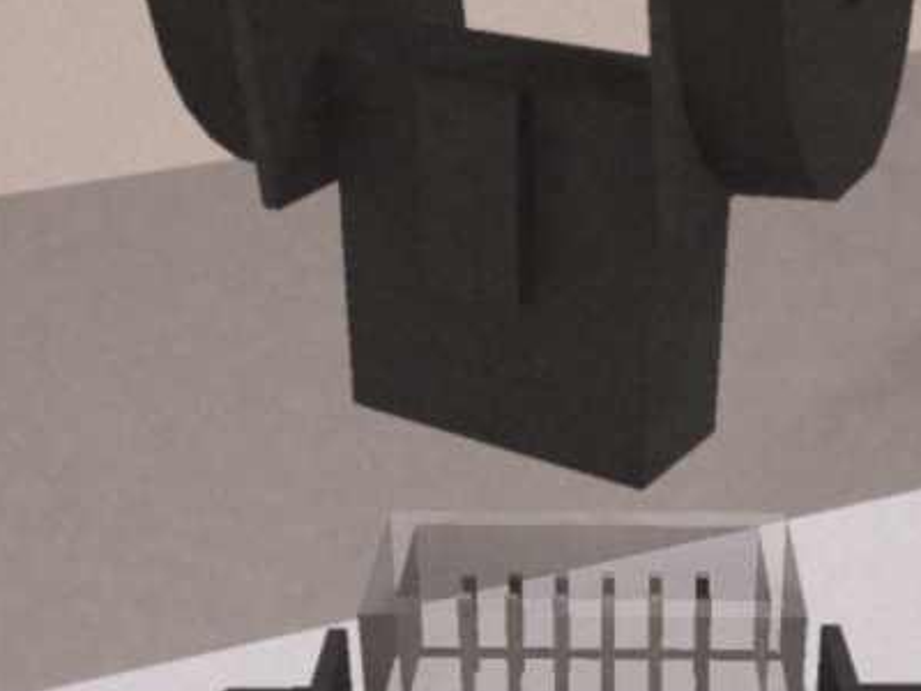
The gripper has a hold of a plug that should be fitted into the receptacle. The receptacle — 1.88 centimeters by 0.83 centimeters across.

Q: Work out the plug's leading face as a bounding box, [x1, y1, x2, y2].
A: [353, 359, 714, 495]

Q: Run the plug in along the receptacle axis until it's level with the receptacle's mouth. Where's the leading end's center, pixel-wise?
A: (533, 525)

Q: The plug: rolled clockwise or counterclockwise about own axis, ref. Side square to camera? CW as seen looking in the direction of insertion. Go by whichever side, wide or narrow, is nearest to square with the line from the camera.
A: Clockwise

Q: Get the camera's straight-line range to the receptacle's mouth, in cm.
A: 8.0 cm

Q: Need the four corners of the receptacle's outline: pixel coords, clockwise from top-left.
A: (415, 524), (759, 526), (771, 600), (394, 598)

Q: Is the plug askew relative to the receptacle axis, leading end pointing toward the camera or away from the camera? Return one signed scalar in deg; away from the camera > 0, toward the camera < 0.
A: +4

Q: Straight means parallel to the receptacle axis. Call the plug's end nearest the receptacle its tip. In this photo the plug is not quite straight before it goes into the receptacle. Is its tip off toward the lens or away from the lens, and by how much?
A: Away from the lens, 4°

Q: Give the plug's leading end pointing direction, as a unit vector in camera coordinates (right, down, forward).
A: [-0.01, 0.87, 0.50]

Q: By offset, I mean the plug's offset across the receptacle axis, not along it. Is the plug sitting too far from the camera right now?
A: Yes

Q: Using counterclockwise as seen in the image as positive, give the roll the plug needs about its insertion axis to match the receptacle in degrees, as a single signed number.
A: 30

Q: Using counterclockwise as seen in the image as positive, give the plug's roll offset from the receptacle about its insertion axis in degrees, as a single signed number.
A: -30

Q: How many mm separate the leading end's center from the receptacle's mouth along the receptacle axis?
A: 6.1 mm

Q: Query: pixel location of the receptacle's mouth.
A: (584, 560)

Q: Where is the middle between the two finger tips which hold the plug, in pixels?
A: (553, 167)
